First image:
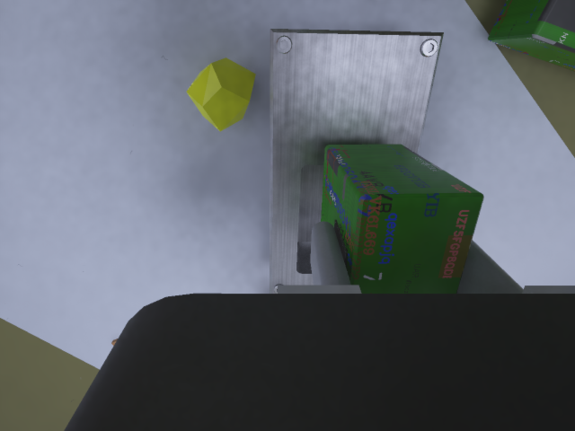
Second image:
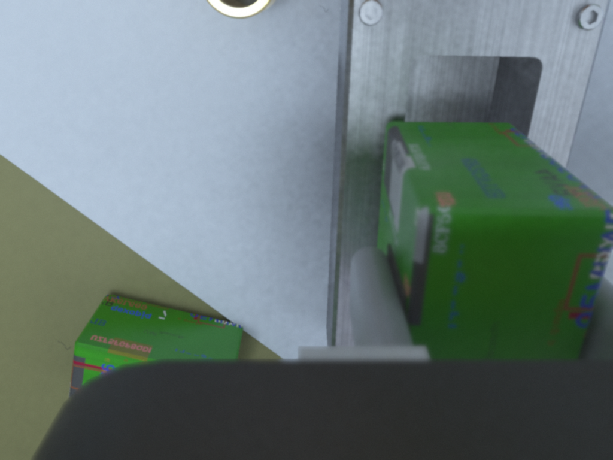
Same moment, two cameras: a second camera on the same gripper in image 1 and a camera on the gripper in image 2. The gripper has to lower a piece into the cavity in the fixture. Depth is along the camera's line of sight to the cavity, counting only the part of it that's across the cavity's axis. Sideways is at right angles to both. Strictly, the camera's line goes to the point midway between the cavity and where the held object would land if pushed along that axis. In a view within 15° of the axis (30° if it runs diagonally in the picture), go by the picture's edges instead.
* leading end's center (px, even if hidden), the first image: [357, 207]
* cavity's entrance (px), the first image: [334, 224]
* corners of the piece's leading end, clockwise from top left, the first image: [326, 146], [401, 145], [383, 259], [320, 261]
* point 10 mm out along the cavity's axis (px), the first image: [337, 234]
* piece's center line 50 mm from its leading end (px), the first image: [398, 275]
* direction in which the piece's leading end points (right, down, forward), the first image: [-0.04, -0.42, 0.91]
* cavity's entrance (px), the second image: [461, 165]
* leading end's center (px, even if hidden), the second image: [435, 221]
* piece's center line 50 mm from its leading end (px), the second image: [484, 332]
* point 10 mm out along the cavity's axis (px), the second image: [471, 176]
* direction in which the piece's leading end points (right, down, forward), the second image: [0.04, -0.45, 0.89]
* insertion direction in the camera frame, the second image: [0.00, -0.43, 0.90]
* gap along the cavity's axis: 10 mm
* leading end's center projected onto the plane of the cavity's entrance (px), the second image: [428, 207]
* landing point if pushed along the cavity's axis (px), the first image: [353, 199]
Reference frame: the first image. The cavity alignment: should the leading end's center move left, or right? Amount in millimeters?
left, 13 mm
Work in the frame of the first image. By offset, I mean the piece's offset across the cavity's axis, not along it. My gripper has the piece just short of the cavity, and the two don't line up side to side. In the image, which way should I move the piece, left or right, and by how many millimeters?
Left, 13 mm
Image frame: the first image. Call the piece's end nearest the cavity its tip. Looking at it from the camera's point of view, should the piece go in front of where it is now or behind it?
behind
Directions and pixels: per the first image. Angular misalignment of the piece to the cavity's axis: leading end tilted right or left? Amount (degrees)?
left, 3 degrees
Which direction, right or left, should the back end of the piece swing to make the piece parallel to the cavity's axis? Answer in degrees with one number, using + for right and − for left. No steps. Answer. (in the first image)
-3
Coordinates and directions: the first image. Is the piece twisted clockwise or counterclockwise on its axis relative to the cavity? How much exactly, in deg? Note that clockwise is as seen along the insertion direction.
counterclockwise, 1 degree
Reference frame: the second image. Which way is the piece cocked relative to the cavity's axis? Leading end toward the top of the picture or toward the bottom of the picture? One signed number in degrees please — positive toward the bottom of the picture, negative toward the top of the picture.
-1
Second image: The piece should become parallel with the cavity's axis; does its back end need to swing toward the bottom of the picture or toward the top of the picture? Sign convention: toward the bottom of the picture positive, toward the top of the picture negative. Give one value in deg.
-1
